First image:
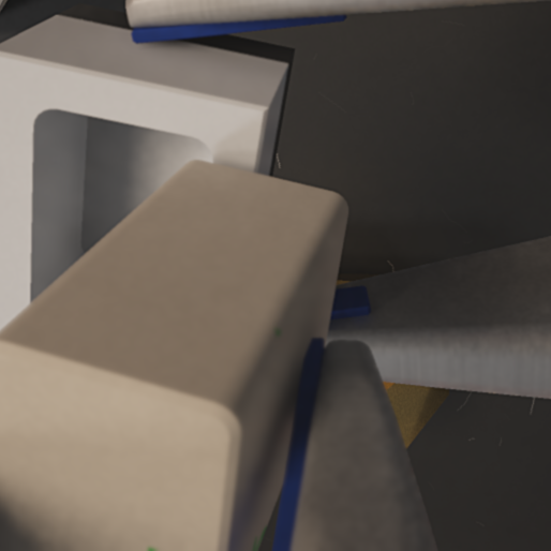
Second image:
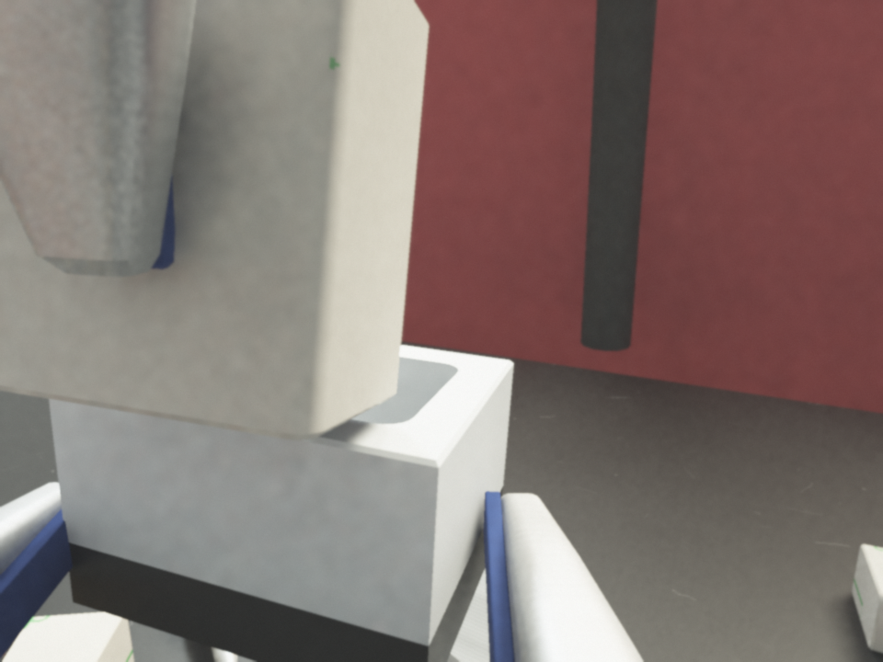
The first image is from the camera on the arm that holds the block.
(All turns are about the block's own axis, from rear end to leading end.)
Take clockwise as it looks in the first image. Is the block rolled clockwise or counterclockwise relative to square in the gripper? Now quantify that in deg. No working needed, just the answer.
9.9° clockwise
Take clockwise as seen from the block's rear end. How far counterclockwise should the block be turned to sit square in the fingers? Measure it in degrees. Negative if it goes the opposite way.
9.9
